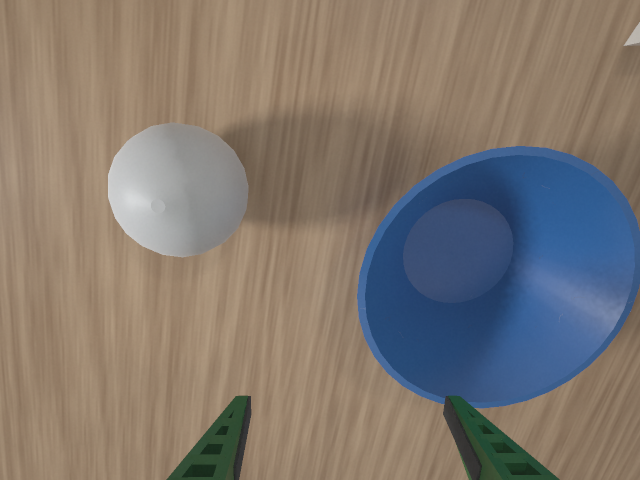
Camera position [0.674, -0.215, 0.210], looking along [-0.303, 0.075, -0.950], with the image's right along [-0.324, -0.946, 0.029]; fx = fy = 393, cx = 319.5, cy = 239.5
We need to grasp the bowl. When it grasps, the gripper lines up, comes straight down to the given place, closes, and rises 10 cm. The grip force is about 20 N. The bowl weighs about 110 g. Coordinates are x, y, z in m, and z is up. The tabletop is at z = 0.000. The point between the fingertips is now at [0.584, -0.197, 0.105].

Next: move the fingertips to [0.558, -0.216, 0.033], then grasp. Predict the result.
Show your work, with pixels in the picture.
Open fingertips: [323, 332] and [444, 333]
Their height above the table: 0.033 m
Way in: clear.
The fingers overlap it by 0.021 m from their tips.
Width at the pads: 0.025 m
Once gripped, the pads press on it about 20° from head-on.
Weight: about 110 g
Center of mass: [472, 266], 0.056 m horizontally from the middle of where it's gripped
That's more twist than the pads can resist.
Answer: It swings in the fingers, since they grip too far from its center of mass.

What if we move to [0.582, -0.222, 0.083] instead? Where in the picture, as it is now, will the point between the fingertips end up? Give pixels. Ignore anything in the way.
[407, 346]

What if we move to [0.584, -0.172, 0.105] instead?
[276, 426]

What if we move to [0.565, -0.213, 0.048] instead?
[380, 340]

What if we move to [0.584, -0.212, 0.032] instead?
[362, 292]
